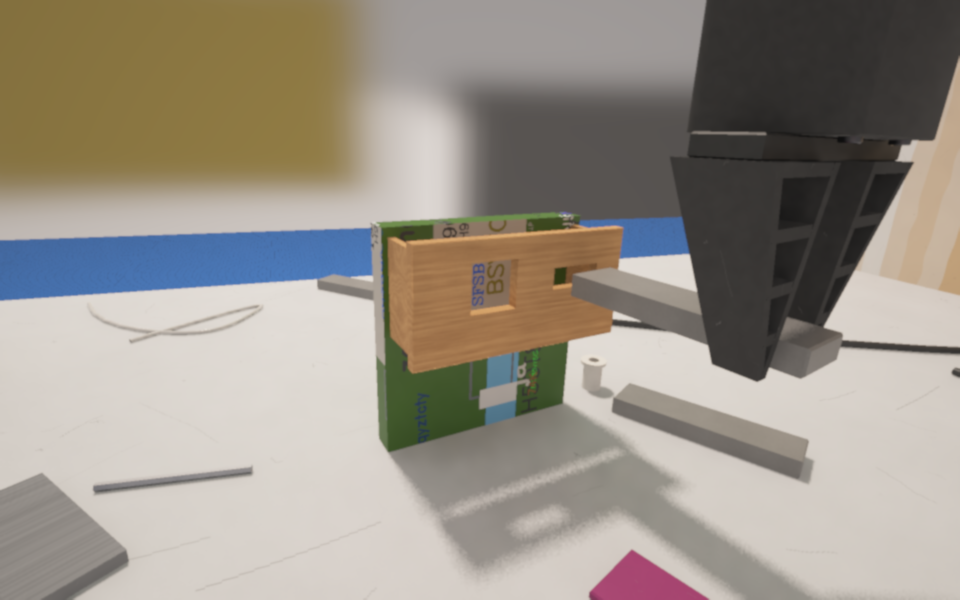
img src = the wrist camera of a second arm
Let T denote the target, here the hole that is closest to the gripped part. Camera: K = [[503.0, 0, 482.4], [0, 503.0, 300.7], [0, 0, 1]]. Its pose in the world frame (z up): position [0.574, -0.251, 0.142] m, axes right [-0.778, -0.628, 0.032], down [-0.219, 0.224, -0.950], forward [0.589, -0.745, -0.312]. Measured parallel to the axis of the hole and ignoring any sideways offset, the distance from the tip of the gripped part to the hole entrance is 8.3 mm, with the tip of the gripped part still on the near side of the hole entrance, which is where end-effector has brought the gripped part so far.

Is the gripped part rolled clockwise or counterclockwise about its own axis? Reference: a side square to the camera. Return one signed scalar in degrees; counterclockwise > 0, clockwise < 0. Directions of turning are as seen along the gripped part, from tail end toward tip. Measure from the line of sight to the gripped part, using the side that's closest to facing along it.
19.7
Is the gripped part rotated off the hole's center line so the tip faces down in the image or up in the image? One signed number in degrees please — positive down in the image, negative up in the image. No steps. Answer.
2.5
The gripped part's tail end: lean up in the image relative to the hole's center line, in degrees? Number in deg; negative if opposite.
2.5
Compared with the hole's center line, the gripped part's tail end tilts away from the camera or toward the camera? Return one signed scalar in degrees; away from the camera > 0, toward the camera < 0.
6.1
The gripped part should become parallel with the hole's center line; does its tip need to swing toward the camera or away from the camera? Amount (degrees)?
Away, 6.1°
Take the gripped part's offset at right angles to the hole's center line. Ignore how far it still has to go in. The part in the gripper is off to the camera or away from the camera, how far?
Away from the camera, 1 mm.
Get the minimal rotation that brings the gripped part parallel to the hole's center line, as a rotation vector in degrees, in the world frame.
[0, 0, -7]
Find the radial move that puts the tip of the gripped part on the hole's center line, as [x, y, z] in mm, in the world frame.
[0.4, 0.9, 0.0]
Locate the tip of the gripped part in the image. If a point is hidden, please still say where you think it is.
[589, 280]
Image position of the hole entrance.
[575, 276]
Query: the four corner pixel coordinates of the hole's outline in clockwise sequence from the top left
[554, 268], [597, 263], [594, 284], [552, 290]
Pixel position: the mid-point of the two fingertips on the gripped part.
[760, 360]
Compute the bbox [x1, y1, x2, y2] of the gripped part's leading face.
[571, 269, 607, 293]
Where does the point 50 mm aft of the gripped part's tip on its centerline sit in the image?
[697, 315]
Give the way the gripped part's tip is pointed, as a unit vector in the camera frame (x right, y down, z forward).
[-0.59, -0.27, 0.76]
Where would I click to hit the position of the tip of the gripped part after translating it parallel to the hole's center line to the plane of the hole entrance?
[577, 276]
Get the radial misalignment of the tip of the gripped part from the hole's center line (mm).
1 mm
